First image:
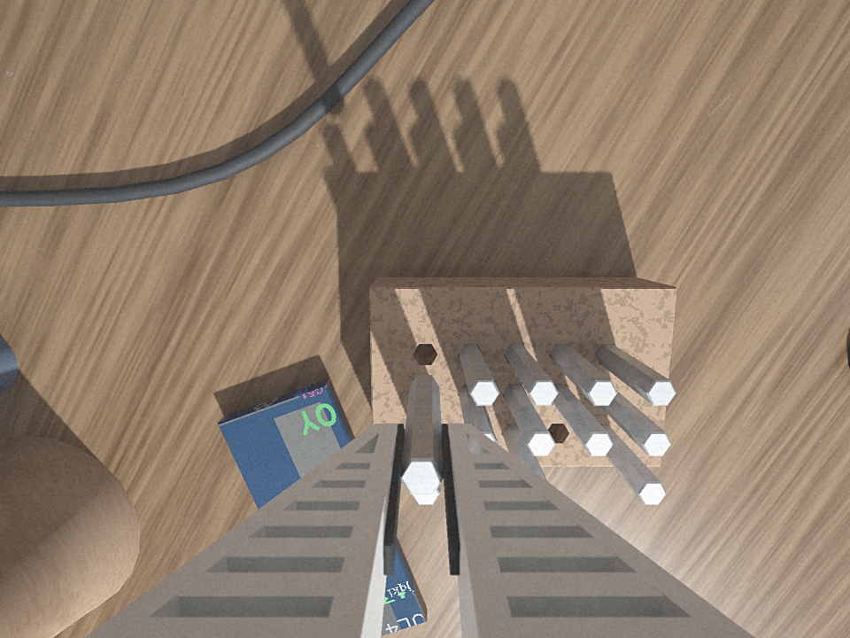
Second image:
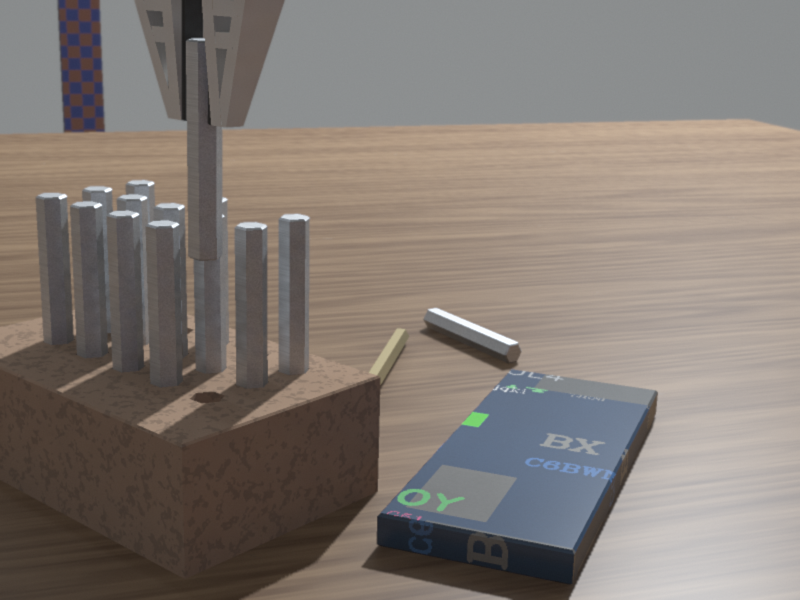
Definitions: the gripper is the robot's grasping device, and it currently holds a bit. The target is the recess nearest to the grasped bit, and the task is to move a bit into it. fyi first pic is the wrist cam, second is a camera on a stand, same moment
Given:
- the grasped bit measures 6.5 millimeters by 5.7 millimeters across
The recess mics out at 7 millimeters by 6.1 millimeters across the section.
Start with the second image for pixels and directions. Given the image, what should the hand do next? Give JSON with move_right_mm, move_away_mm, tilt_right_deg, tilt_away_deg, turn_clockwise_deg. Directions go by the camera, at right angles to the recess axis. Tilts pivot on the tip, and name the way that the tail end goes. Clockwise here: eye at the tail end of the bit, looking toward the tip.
{"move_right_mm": -0.1, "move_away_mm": 0.1, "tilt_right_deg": -1, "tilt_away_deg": 0, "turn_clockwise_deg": 0}
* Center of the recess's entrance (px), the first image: [425, 354]
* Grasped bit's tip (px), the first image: [424, 386]
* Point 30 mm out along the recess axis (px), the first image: [425, 389]
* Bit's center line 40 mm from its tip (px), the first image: [421, 475]
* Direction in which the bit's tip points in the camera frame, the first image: [0.01, -0.19, 0.98]
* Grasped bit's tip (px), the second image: [205, 257]
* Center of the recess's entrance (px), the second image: [207, 397]
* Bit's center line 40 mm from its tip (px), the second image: [204, 42]
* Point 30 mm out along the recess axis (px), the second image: [204, 248]
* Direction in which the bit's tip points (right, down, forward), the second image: [-0.04, 0.96, 0.28]
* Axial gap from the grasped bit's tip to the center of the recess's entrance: 0.0282 m
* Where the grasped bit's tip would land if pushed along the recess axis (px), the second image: [207, 397]
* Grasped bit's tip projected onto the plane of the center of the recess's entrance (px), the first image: [424, 354]
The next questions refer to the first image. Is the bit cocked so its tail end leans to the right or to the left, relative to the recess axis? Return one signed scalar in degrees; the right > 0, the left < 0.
-1
